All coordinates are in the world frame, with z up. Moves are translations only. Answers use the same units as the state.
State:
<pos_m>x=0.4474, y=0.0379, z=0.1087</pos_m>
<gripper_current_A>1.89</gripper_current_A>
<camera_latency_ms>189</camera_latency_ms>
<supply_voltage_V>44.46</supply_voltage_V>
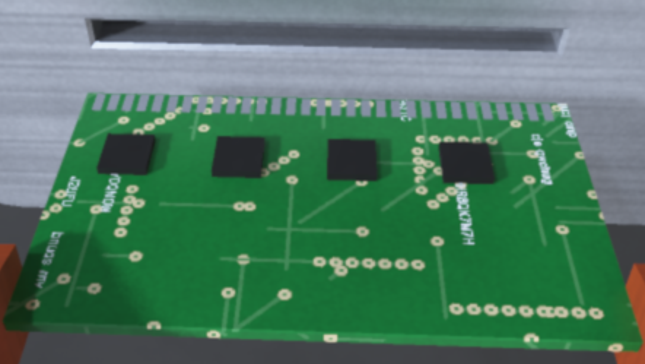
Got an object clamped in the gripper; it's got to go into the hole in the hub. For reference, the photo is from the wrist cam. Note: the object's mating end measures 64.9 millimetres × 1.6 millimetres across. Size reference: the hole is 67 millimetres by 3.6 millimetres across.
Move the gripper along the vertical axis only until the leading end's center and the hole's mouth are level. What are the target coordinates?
x=0.4474, y=0.0379, z=0.0981

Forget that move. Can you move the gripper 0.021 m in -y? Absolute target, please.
x=0.4474, y=0.0169, z=0.1087
